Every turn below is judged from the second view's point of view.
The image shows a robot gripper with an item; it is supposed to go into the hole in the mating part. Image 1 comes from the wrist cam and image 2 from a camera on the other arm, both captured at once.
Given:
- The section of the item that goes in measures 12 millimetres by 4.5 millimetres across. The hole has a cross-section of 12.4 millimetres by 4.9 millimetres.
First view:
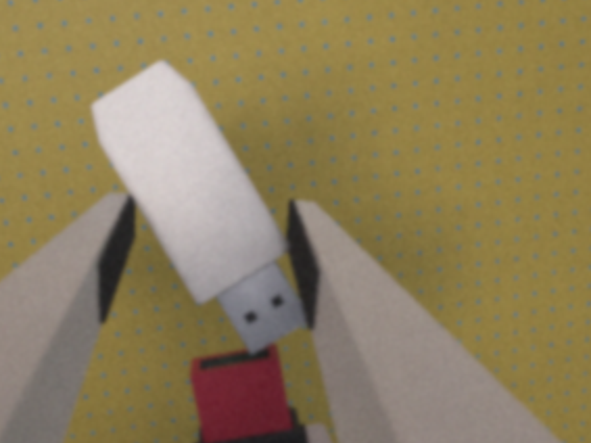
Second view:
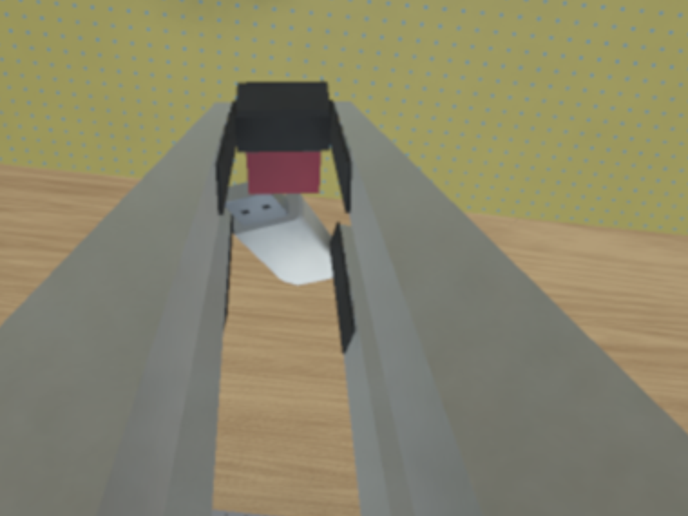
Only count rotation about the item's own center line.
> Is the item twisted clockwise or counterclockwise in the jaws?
counterclockwise
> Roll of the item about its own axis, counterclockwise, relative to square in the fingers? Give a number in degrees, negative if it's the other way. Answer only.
+7
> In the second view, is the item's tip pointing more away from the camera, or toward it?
toward
